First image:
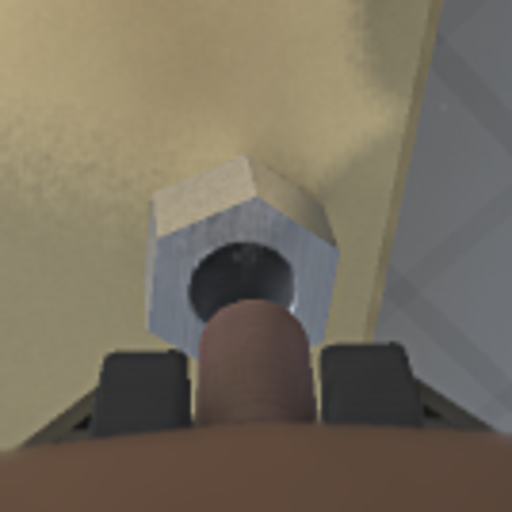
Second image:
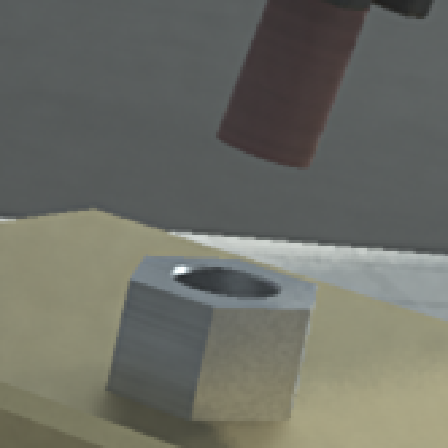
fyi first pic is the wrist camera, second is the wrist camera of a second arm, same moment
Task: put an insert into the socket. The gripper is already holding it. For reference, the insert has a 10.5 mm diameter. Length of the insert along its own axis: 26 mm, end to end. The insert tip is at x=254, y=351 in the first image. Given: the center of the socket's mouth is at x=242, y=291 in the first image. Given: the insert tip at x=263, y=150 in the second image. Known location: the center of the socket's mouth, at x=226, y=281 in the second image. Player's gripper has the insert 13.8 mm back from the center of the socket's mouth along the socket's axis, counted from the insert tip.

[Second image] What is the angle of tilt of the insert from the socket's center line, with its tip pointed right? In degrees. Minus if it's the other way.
-9
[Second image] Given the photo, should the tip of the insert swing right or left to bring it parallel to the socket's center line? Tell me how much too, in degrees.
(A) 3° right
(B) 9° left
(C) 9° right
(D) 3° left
C
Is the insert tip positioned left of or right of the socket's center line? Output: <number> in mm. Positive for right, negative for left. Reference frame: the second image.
+0.9
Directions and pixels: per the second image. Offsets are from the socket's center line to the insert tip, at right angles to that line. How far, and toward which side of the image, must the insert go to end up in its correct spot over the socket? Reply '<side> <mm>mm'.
left 0.9mm
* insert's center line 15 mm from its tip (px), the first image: x=256, y=419
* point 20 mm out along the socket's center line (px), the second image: x=266, y=89
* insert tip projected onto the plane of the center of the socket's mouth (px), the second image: x=235, y=283
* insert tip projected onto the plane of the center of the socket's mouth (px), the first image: x=240, y=284
